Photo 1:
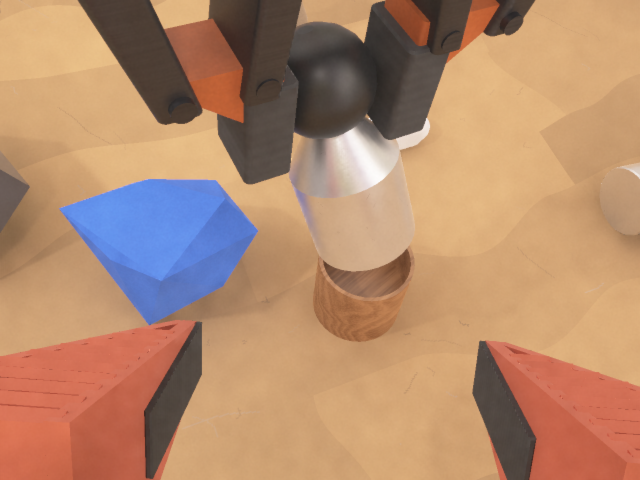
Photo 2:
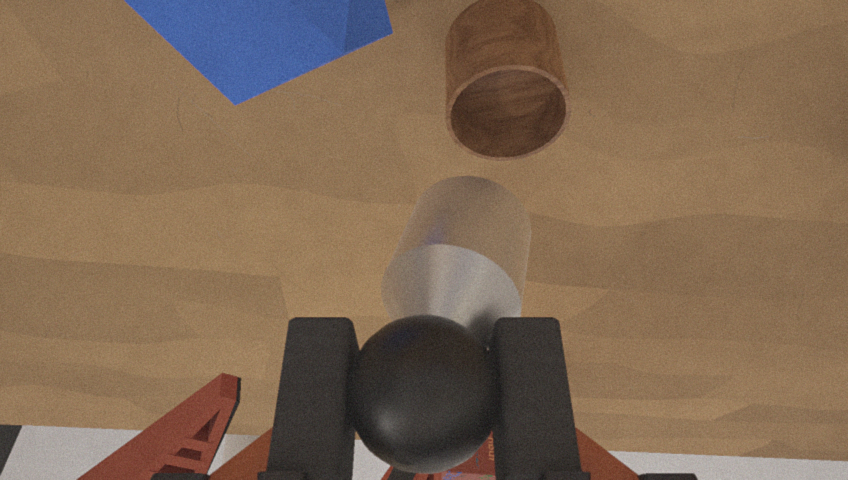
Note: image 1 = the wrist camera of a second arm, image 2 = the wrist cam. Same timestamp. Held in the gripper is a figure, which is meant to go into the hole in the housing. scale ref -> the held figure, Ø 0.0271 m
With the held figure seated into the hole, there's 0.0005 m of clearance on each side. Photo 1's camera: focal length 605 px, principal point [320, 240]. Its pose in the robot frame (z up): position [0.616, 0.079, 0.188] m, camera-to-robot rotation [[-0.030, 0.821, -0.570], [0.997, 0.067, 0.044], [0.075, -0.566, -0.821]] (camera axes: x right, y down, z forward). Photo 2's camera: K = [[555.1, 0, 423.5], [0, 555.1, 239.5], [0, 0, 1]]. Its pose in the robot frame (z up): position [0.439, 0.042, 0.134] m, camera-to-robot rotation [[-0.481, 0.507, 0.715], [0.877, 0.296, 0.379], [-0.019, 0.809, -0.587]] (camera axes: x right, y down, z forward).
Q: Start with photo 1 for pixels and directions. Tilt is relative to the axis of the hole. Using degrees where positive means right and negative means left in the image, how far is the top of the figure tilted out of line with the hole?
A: -20.8°
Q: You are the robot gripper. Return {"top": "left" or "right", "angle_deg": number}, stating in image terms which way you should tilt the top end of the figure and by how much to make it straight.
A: {"top": "right", "angle_deg": 20.8}
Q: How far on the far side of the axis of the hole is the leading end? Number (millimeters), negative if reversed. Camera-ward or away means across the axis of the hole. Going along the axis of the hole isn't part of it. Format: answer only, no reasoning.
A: -11.7
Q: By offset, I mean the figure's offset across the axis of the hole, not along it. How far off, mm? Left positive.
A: 2.3 mm
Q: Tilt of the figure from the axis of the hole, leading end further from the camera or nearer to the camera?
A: nearer
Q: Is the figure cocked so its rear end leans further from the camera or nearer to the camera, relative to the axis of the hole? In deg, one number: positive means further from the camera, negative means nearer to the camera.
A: 5.7
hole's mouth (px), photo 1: [366, 258]
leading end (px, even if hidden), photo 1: [364, 233]
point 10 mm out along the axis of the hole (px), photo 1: [371, 240]
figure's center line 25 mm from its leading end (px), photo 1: [343, 161]
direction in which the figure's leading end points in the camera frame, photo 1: [0.25, 0.68, 0.68]
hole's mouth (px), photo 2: [507, 117]
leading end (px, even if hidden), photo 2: [470, 227]
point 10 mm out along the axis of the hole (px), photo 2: [510, 146]
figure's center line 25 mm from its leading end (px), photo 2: [449, 300]
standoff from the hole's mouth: 28.6 mm
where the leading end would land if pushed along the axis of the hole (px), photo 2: [467, 138]
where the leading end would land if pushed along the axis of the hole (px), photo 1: [352, 287]
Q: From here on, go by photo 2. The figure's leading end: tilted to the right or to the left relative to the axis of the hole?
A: right
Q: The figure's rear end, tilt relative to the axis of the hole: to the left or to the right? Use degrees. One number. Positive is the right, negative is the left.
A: -9.4
